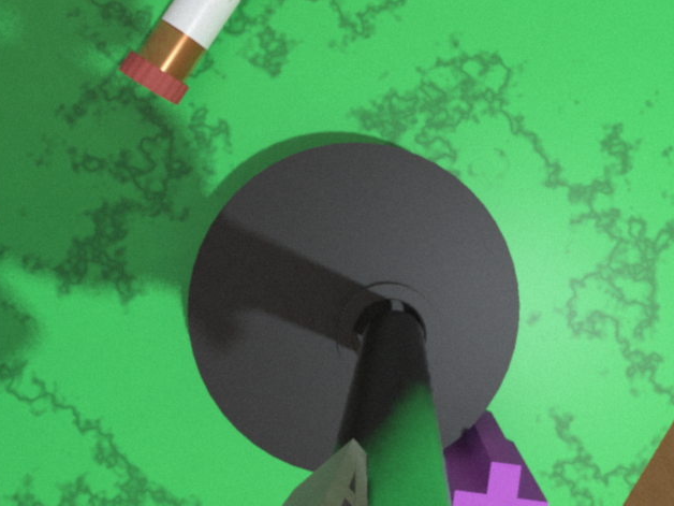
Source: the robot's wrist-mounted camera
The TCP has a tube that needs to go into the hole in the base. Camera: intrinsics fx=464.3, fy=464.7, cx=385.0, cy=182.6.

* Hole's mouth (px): [389, 336]
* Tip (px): [393, 340]
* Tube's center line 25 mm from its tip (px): [392, 361]
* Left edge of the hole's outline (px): [353, 341]
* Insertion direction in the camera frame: [-0.03, 0.03, 1.00]
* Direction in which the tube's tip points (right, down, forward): [0.03, 0.02, 1.00]
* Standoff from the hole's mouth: 8.9 mm
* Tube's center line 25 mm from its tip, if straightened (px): [396, 360]
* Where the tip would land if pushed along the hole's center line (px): [392, 334]
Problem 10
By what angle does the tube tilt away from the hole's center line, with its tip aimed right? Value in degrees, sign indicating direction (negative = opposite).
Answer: +4
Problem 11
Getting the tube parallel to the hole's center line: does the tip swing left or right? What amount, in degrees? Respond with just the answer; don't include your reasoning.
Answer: 4° left
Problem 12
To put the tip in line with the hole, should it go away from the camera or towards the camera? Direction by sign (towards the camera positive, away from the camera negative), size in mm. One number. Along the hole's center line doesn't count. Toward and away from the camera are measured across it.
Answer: -0.3
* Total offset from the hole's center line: 1.7 mm
